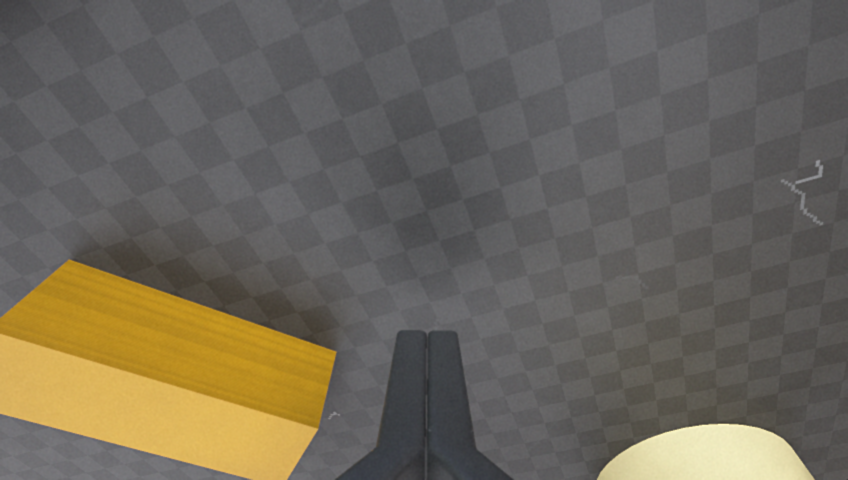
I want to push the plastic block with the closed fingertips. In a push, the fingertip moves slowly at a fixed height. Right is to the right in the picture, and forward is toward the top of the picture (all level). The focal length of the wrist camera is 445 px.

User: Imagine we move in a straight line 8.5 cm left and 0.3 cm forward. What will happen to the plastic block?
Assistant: It slides, and turns counterclockwise by about 15° (seen from above).
